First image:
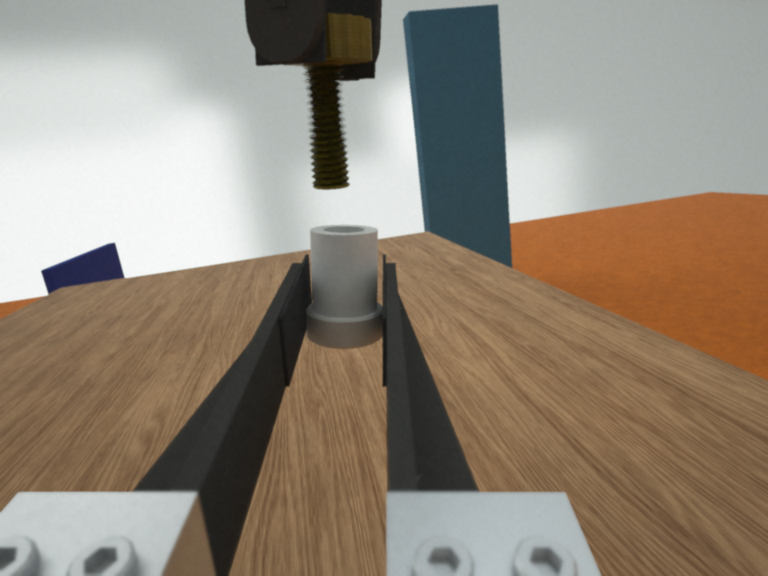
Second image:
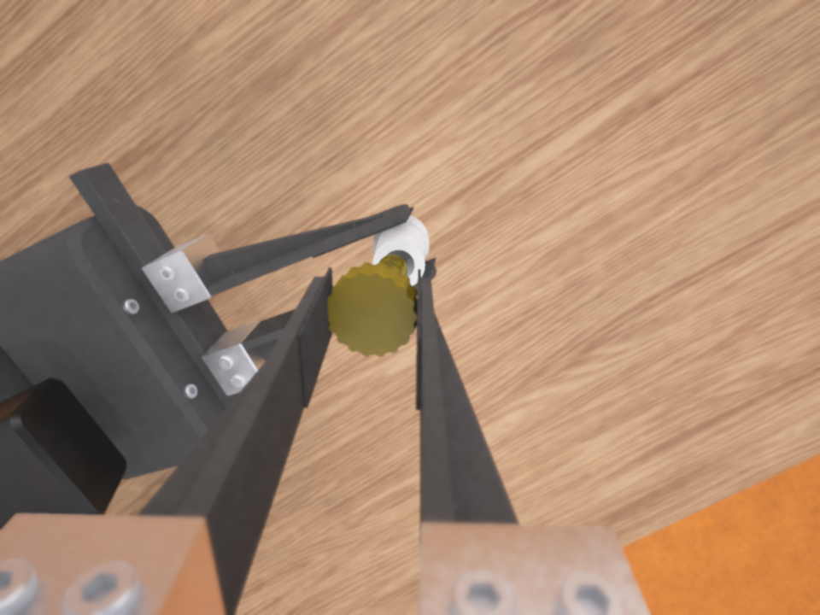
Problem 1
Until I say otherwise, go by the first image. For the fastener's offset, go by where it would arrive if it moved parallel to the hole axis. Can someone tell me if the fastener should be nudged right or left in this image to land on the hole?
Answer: It should be nudged right.
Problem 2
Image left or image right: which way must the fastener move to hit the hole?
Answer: Image right
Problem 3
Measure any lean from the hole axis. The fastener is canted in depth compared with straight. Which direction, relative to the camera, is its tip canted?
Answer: Away from the camera
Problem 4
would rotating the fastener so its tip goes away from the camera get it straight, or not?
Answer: no
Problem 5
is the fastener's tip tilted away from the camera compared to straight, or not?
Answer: yes
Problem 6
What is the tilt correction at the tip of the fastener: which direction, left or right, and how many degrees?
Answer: Left, 3°
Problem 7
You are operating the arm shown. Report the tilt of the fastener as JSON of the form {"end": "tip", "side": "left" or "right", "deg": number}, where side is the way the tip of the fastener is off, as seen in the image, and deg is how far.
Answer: {"end": "tip", "side": "right", "deg": 3}
